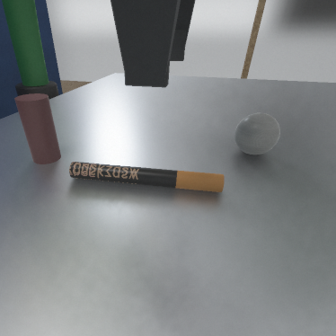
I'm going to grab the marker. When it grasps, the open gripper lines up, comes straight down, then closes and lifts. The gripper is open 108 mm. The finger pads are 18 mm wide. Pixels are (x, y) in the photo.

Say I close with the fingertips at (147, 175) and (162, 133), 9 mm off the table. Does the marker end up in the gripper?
No
